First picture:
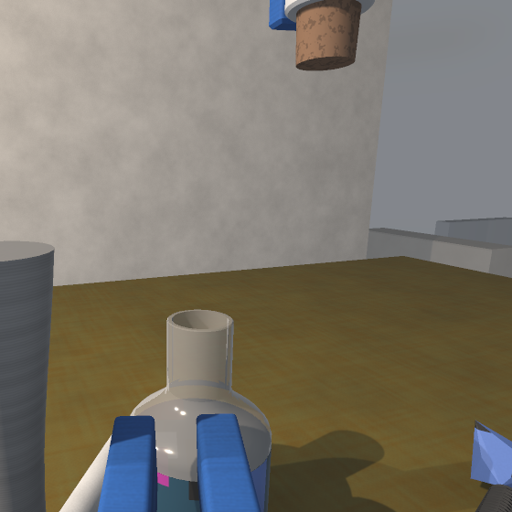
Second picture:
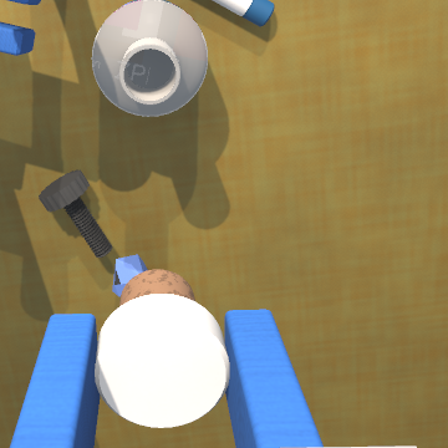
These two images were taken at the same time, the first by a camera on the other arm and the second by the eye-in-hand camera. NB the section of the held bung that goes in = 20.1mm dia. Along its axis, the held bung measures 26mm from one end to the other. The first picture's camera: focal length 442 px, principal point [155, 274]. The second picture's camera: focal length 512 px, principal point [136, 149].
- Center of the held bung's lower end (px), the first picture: [324, 64]
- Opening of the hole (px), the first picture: [200, 319]
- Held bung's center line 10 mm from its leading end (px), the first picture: [326, 32]
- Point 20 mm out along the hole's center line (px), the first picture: [201, 265]
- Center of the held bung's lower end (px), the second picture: [157, 302]
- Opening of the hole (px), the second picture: [149, 75]
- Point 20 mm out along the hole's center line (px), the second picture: [150, 84]
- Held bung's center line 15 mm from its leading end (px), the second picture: [160, 341]
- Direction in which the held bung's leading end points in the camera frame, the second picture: [0.00, -0.30, 0.95]
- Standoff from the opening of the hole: 0.088 m
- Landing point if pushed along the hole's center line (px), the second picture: [154, 178]
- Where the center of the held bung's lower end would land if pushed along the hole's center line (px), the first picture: [306, 310]
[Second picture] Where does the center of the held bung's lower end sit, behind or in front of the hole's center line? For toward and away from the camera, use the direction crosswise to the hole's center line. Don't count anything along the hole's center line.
Behind
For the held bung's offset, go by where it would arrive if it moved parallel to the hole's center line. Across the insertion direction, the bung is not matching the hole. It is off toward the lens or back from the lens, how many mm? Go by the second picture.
Back from the lens, 43 mm.
